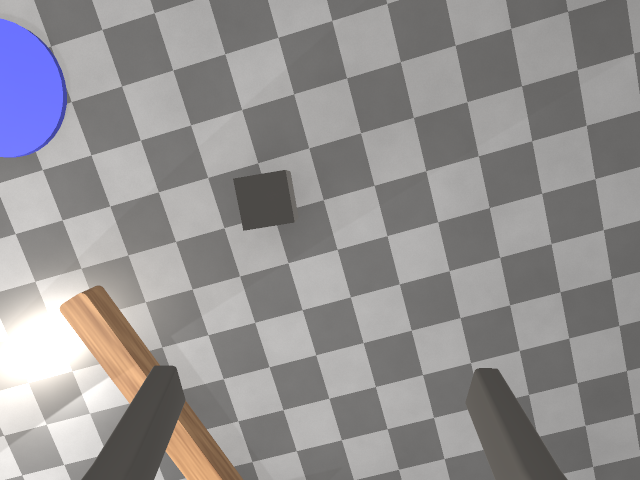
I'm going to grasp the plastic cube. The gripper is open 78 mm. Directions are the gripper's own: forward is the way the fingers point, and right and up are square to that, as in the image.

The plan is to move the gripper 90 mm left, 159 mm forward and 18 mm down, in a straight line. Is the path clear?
No.

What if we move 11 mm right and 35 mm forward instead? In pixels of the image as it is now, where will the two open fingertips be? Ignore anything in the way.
[246, 302] and [466, 303]

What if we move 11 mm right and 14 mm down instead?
[227, 417] and [497, 420]
